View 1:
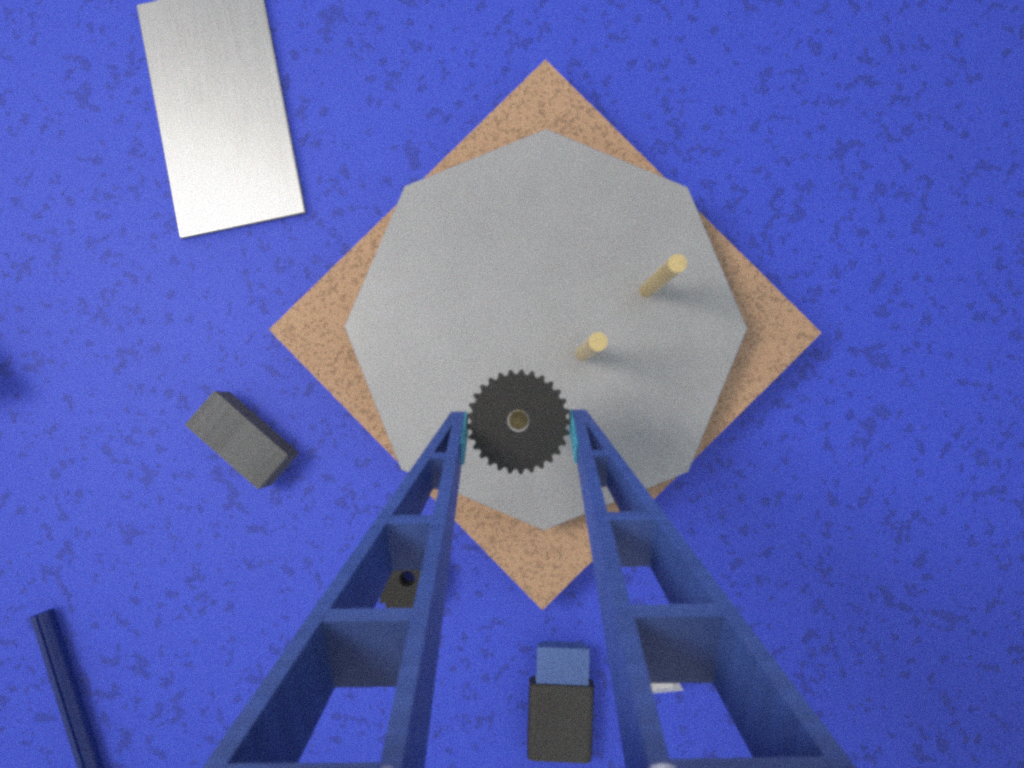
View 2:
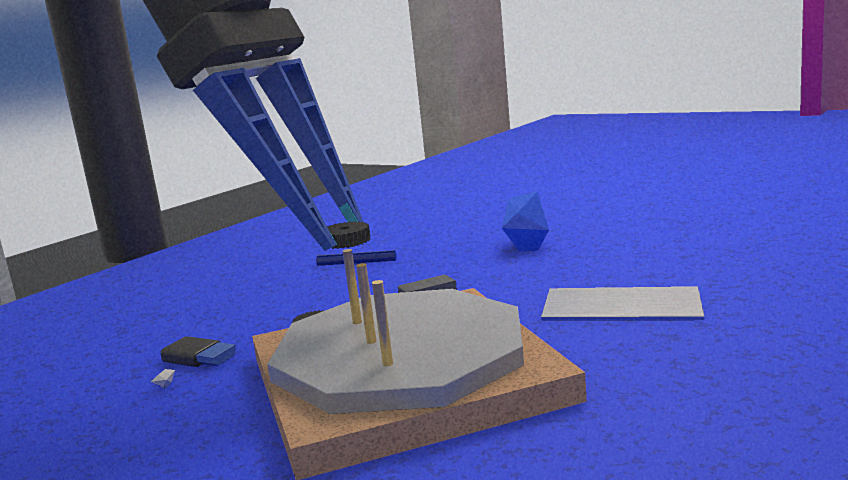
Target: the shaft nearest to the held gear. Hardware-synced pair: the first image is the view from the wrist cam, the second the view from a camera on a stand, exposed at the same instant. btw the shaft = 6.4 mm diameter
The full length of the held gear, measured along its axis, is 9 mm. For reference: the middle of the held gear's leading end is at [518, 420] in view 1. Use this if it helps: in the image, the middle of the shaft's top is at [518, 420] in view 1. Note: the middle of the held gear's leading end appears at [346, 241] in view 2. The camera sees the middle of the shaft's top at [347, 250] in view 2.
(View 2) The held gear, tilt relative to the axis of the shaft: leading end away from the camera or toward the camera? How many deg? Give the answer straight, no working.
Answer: 0°
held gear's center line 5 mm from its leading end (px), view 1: [518, 421]
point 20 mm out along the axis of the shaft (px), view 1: [518, 422]
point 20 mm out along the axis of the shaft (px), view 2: [343, 221]
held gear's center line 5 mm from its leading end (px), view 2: [345, 234]
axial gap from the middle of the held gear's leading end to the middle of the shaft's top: 6.2 mm
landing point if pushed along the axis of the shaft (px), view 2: [347, 250]
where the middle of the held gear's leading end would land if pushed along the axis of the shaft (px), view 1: [518, 420]
